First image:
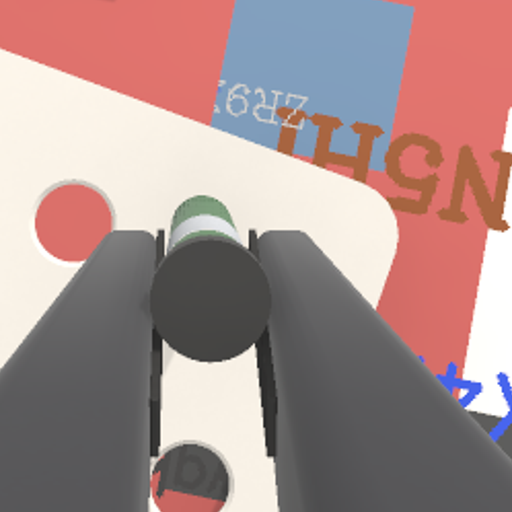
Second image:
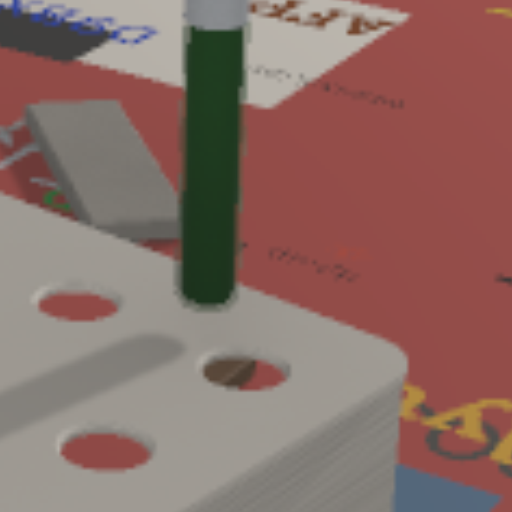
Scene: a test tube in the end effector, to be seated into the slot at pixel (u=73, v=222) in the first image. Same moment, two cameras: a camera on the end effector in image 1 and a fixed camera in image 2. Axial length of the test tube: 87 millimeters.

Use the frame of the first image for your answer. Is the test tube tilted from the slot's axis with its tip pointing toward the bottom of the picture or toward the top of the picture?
Up
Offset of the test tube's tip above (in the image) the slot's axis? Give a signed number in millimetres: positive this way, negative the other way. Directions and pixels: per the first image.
0
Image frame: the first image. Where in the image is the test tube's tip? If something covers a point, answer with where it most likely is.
[201, 225]
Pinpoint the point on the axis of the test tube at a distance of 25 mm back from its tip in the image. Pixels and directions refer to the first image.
[203, 240]
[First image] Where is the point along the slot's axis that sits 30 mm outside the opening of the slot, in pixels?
[55, 222]
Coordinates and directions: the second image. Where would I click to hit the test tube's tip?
[207, 298]
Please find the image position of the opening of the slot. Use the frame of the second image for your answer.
[78, 300]
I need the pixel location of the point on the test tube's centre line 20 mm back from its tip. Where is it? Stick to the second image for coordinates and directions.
[211, 170]
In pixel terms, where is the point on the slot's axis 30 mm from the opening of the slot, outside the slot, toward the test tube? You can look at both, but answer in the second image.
[87, 105]
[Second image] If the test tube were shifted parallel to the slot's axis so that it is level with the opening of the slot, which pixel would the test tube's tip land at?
[205, 325]
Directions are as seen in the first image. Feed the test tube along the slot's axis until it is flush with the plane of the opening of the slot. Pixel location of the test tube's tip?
[201, 225]
